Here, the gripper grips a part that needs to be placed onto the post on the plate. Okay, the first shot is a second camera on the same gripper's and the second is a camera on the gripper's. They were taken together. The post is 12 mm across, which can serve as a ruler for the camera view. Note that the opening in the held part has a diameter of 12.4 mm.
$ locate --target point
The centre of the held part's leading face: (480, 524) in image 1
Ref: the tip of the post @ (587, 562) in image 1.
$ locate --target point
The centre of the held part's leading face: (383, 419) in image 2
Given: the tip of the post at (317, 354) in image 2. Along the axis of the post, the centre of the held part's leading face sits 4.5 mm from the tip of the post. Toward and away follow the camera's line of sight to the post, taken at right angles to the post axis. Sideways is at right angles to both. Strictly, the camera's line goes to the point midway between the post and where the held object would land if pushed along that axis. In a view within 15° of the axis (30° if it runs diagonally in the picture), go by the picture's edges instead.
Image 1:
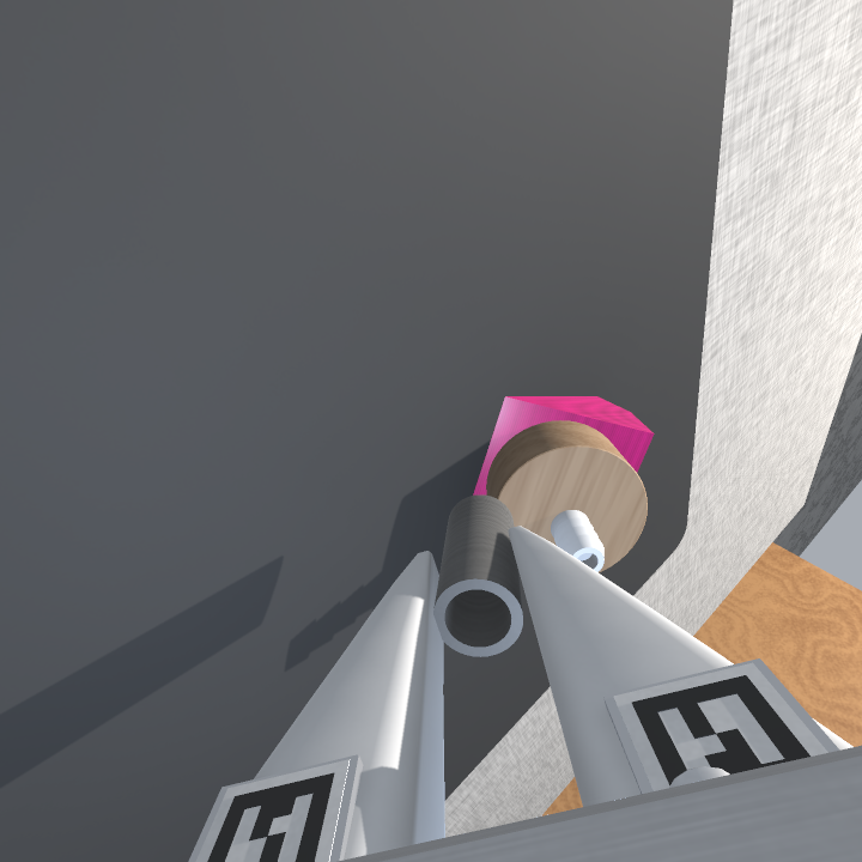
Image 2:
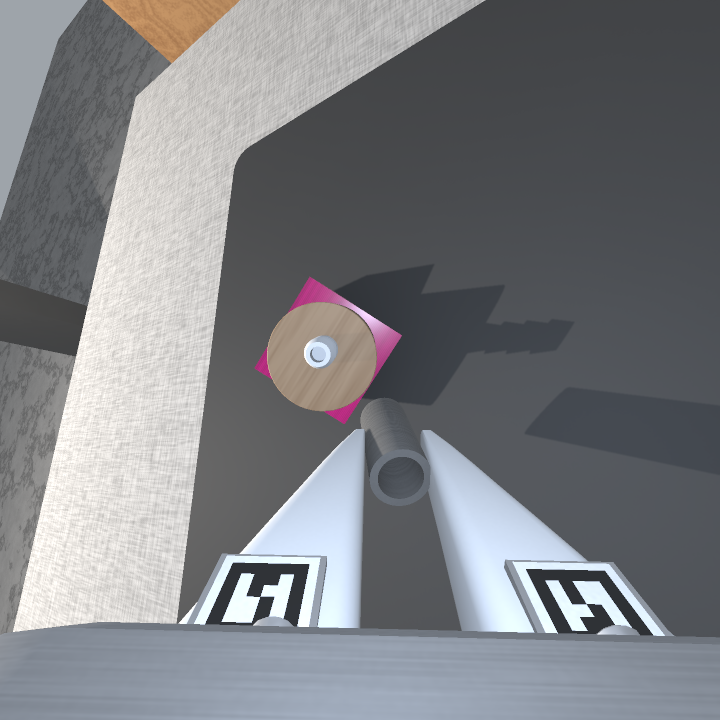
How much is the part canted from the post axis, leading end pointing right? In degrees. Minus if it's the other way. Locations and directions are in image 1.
5

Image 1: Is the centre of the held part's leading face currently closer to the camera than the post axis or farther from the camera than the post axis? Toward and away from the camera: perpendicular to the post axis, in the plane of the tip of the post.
Closer

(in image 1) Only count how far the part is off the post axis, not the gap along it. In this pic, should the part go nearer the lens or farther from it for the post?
Farther

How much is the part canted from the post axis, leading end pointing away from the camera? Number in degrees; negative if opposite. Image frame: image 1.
7

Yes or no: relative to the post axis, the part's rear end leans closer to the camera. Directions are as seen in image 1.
Yes

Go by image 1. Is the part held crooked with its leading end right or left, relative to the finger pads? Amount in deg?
Right, 5 degrees

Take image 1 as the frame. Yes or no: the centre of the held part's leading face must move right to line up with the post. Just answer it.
Yes

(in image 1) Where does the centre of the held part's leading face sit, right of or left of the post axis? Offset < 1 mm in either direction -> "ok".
Left

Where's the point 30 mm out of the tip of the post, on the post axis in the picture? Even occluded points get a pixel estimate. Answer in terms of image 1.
(625, 640)

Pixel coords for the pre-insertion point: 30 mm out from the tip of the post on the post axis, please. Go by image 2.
(304, 366)

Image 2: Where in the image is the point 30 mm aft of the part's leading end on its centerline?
(395, 459)

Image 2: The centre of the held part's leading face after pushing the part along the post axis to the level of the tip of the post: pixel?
(382, 415)

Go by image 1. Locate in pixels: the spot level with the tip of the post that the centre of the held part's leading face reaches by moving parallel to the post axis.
(479, 515)

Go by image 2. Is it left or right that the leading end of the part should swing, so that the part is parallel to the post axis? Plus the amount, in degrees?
Right, 5 degrees

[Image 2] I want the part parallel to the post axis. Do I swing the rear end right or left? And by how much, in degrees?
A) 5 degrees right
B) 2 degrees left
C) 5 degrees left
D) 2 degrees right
C

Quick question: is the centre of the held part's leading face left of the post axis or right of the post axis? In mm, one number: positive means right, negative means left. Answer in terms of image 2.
24

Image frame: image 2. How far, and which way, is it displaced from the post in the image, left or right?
24 mm right
